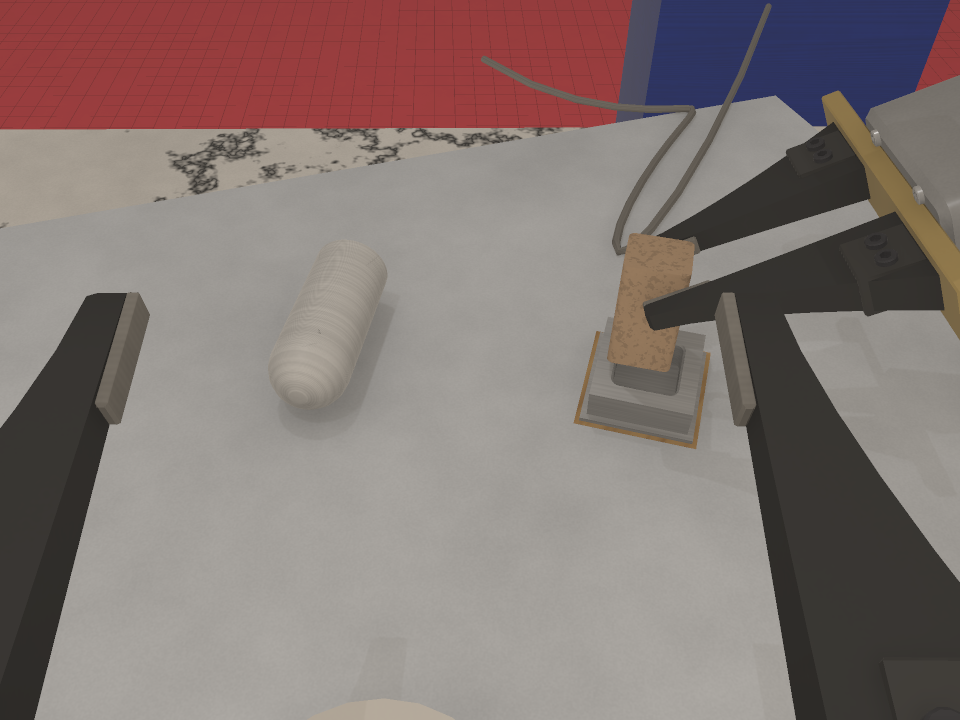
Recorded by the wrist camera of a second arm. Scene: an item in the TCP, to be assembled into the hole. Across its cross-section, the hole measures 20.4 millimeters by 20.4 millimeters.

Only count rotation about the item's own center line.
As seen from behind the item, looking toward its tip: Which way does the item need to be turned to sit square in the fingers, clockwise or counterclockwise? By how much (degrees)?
counterclockwise, 13°
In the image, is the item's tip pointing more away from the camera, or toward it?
away
